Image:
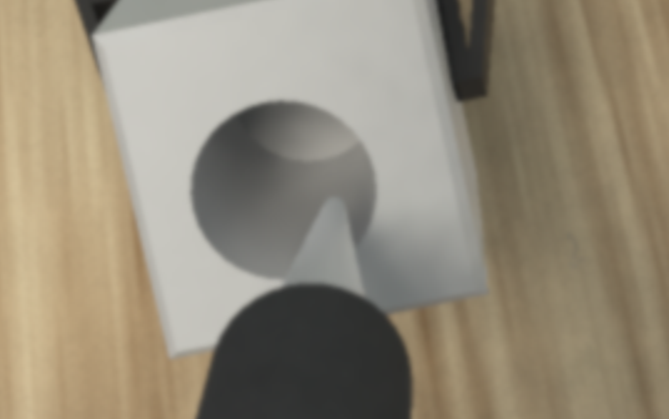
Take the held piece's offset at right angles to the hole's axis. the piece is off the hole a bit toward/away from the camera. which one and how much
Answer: away, 0.7 mm
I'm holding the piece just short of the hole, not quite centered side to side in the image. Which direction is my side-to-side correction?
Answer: Leftward.
